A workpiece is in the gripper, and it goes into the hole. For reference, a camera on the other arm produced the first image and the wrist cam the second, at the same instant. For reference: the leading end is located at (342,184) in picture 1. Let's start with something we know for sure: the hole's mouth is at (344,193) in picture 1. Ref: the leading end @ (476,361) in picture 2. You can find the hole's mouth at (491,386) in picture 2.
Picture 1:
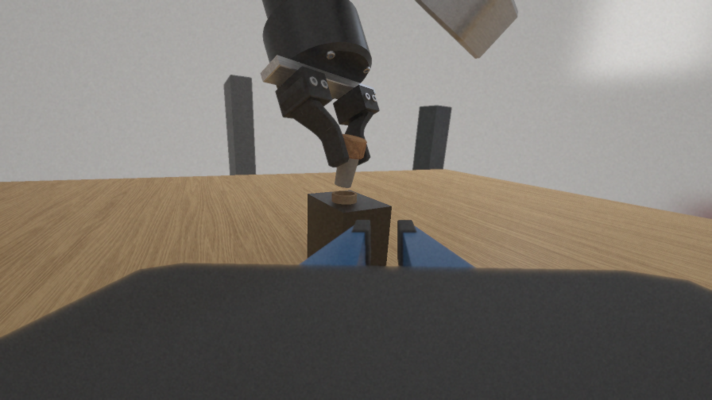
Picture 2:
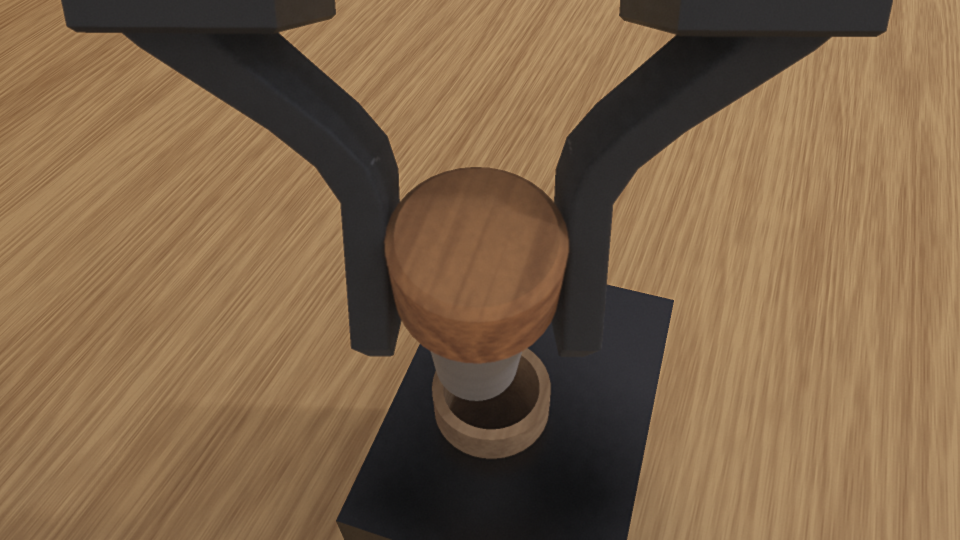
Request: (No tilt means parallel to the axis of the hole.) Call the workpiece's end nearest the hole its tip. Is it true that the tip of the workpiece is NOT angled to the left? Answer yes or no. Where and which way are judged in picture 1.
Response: no
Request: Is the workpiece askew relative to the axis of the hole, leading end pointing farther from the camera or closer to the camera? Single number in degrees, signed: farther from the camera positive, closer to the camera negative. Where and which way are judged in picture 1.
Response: 6
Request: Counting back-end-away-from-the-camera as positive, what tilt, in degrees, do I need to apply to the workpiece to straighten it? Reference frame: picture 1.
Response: 6 degrees
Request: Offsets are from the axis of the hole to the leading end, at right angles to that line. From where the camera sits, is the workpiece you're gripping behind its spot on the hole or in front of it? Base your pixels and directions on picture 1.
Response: In front
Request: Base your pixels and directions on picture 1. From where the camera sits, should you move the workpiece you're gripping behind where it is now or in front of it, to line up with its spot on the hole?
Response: Behind
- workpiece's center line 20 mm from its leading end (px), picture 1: (349,155)
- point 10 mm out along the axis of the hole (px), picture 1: (345,178)
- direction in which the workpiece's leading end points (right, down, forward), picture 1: [-0.22, 0.91, 0.35]
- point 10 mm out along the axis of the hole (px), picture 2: (490,345)
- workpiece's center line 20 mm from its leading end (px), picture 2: (476,292)
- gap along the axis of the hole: 6.1 mm
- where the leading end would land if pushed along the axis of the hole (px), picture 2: (477,385)
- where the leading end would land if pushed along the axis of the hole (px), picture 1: (342,193)
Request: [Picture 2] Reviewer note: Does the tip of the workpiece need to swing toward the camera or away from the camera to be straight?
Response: The tip needs to swing 11° toward the camera.
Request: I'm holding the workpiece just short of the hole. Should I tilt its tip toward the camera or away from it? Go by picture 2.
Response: Toward the camera.
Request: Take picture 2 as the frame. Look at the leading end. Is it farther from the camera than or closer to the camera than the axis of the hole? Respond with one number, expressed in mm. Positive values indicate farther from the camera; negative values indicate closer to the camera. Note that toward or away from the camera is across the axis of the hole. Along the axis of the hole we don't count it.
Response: 0.2
